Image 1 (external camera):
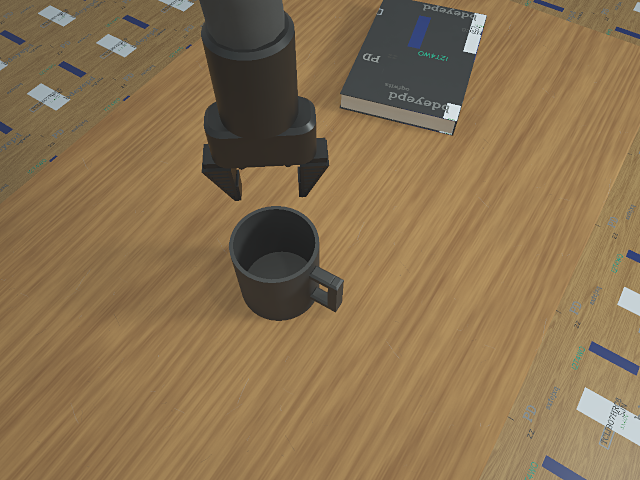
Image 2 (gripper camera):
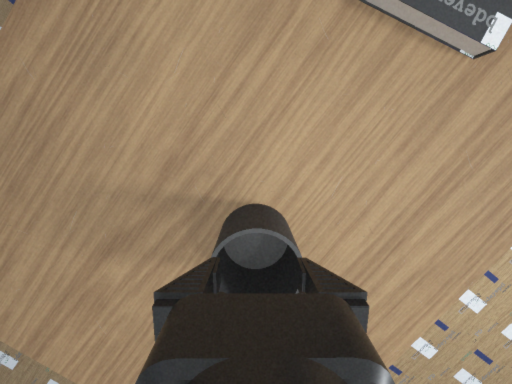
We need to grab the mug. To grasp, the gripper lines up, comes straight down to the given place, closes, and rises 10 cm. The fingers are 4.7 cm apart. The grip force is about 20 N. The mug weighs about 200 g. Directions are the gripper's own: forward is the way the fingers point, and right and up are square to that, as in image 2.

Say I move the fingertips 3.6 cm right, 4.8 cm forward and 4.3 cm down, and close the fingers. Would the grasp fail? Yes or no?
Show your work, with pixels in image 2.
Open fingertips: (270, 288) and (326, 288)
Their height above the table: 7.1 cm
Way in: clear.
The fingers overlap it by 0.9 cm from their tips.
Width at the pads: 1.1 cm
Once gripped, the pads press on it about 10° from head-on.
Weight: about 200 g
Center of mass: (260, 253), 3.1 cm horizontally from the middle of where it's gripped
The pads can hold that.
Answer: No
